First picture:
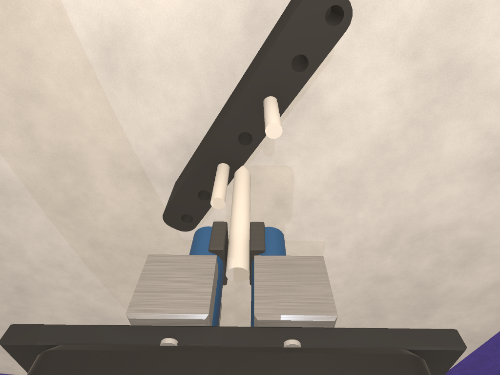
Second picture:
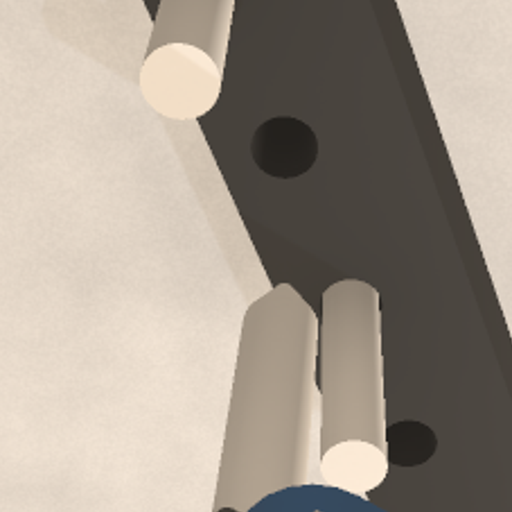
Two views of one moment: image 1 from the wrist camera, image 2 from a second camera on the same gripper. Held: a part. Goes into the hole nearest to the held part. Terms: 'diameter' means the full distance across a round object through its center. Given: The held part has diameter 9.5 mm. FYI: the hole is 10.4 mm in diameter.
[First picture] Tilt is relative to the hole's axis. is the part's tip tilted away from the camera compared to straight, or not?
no
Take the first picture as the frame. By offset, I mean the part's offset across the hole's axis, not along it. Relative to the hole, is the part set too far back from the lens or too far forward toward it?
Too far forward toward the lens, 1.2 mm.
